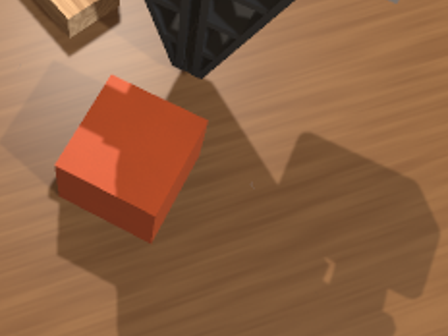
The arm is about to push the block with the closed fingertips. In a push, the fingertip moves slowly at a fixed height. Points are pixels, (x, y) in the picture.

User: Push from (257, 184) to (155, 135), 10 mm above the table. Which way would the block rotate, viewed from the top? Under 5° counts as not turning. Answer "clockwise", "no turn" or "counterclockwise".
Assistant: counterclockwise

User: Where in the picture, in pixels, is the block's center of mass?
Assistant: (131, 159)
